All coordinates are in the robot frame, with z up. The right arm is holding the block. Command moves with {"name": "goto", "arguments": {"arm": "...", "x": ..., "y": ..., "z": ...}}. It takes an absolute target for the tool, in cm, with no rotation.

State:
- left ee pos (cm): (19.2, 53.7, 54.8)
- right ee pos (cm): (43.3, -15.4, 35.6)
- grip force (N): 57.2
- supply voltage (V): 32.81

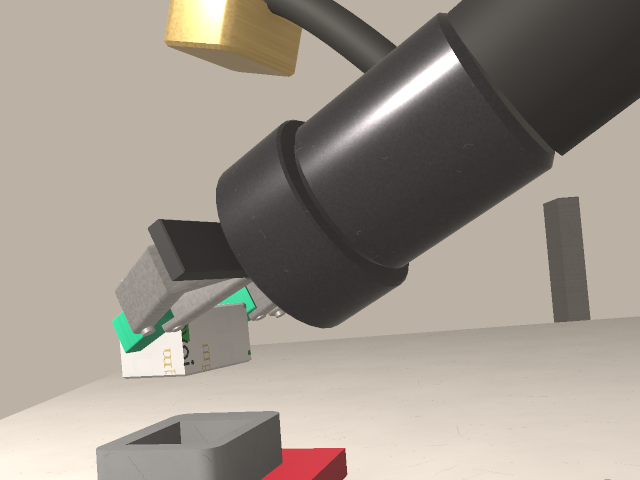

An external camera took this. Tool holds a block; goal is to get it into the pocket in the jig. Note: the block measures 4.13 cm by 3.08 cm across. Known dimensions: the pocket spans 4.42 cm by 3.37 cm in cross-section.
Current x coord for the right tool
43.3
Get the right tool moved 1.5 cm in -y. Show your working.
Now at (43.3, -15.4, 35.6)
Move by (0.0, -1.5, 0.0)
x: 43.3 + 0.0 = 43.3
y: -15.4 - 1.5 = -16.9
z: 35.6 + 0.0 = 35.6
=> {"name": "goto", "arguments": {"arm": "right", "x": 43.3, "y": -16.9, "z": 35.6}}
